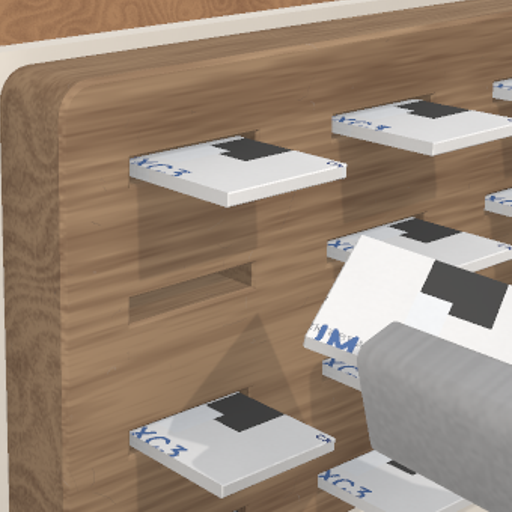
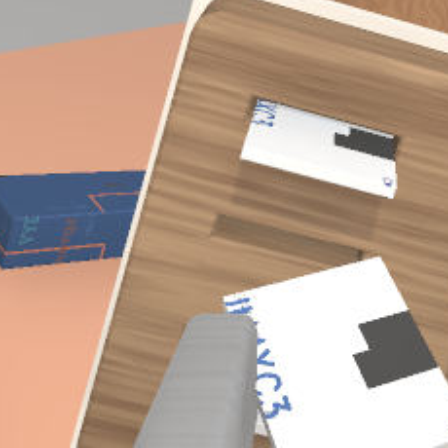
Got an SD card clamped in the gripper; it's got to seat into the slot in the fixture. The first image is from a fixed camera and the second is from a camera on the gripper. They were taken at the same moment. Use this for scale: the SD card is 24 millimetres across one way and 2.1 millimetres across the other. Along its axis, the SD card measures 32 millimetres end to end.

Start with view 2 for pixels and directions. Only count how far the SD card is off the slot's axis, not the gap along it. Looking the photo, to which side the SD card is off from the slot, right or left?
Right

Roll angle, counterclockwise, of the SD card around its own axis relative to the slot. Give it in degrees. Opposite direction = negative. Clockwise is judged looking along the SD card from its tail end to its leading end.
16

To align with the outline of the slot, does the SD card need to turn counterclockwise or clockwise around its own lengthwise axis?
Clockwise

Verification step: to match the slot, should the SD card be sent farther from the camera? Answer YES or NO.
YES

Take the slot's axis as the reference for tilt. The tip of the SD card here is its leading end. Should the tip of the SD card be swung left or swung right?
It should be swung right.

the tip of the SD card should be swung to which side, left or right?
right

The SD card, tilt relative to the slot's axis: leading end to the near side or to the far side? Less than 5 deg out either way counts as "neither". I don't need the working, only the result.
Near side

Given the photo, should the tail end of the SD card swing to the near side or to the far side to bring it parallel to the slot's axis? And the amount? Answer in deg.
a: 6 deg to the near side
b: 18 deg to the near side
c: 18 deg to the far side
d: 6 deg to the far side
b

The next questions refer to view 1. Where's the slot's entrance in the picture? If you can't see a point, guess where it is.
[195, 293]

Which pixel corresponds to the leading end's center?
[332, 288]

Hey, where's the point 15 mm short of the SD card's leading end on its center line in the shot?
[438, 326]

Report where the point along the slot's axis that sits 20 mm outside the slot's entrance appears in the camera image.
[289, 332]

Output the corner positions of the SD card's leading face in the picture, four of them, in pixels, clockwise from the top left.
[360, 234], [358, 245], [302, 346], [304, 335]

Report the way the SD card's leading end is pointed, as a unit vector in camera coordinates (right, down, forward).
[-0.87, -0.30, 0.39]

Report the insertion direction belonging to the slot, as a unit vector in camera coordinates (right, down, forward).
[-0.58, -0.19, 0.79]

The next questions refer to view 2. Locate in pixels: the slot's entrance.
[288, 245]

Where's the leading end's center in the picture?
[303, 280]

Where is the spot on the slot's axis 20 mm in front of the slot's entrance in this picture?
[278, 304]

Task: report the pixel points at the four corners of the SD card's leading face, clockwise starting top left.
[222, 295], [379, 255], [378, 265], [222, 306]

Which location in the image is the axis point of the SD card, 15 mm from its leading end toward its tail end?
[338, 359]

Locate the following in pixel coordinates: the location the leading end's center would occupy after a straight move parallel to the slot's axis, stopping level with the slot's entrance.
[312, 206]

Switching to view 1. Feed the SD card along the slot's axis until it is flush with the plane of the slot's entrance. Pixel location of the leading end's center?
[205, 242]

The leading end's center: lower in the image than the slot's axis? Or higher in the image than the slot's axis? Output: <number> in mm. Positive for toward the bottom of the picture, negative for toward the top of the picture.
-8.1

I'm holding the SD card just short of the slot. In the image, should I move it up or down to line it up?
down
